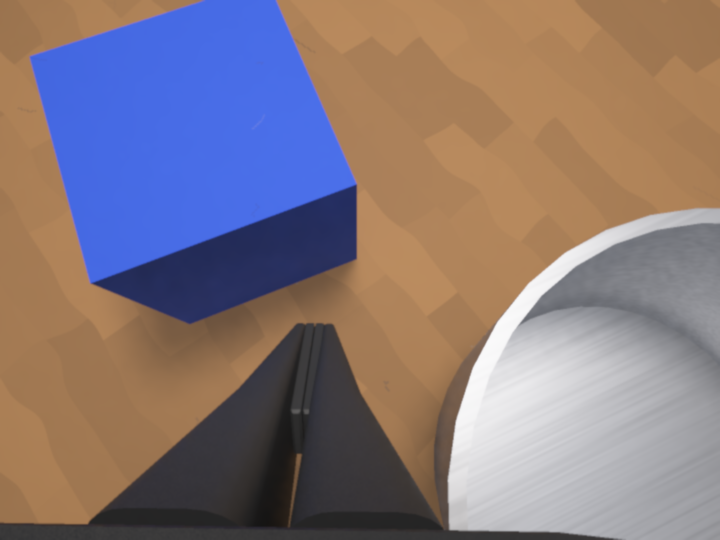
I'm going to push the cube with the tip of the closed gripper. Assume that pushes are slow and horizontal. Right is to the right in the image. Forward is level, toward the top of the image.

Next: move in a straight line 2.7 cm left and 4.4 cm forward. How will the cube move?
It slides along with almost no turn.

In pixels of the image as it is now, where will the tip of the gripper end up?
(217, 170)

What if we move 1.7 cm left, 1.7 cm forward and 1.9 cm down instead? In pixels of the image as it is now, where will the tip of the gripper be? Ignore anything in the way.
(263, 288)
